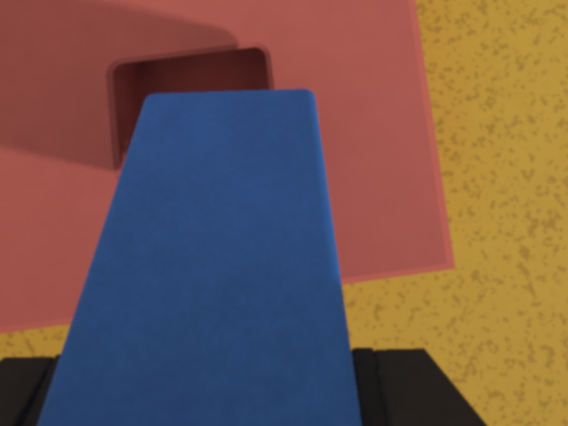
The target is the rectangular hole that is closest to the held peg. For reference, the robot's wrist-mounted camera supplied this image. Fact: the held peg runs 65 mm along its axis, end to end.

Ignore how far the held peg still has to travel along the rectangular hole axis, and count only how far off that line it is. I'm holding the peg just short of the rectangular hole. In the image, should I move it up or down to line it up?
up

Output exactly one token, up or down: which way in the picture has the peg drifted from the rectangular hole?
down

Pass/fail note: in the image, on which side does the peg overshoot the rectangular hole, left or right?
Right

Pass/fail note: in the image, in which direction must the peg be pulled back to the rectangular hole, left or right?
Left

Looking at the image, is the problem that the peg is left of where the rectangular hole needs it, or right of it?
It's right of it.

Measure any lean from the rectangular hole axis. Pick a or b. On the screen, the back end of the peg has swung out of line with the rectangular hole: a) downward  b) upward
a

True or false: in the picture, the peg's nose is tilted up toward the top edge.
True

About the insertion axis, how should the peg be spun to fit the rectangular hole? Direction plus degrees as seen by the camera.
CCW 5.2°
